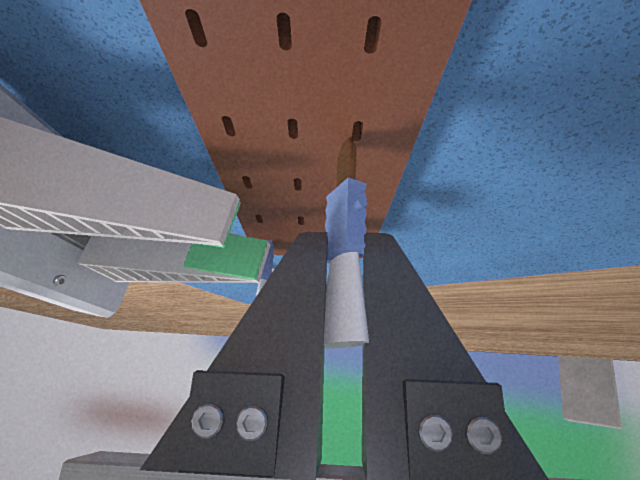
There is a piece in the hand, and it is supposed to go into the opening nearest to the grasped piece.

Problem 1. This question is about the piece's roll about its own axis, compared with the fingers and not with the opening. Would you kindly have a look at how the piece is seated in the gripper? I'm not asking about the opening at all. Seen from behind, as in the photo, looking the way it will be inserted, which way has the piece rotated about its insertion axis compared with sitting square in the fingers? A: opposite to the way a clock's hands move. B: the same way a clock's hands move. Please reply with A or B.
B

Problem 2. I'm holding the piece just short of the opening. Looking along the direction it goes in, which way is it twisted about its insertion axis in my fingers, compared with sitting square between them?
Clockwise

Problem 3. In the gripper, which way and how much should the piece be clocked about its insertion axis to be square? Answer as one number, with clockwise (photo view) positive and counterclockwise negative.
-30.8°

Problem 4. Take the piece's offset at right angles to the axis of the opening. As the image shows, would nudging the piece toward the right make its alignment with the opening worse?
No

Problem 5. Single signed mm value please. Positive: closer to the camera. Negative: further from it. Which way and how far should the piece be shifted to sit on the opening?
3.6

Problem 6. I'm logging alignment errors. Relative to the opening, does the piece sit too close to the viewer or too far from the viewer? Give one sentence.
It sits too far from the viewer.

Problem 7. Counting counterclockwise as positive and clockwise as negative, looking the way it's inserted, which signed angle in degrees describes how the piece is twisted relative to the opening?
-26.9°
